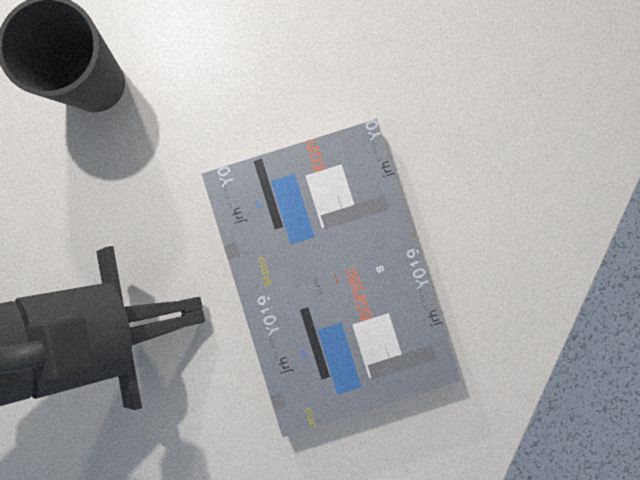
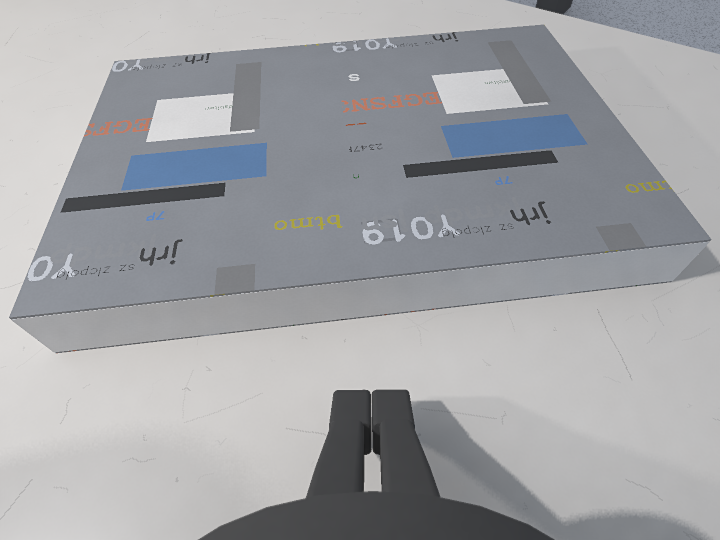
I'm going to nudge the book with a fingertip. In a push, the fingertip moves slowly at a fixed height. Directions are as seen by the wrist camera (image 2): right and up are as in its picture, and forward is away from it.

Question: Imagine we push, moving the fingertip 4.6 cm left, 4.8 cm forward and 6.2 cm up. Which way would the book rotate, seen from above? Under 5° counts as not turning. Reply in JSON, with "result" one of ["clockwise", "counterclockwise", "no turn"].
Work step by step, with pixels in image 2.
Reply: The push goes from (371, 404) to (248, 203).
In image 2, it goes mostly up.
The center of mass is at (350, 154).
The push's line passes left of the center of mass.
Pushing up, left of the center of mass, turns it clockwise.
Answer: {"result": "clockwise"}

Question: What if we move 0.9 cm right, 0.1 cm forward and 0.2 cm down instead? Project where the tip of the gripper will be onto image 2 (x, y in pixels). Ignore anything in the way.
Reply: (405, 410)
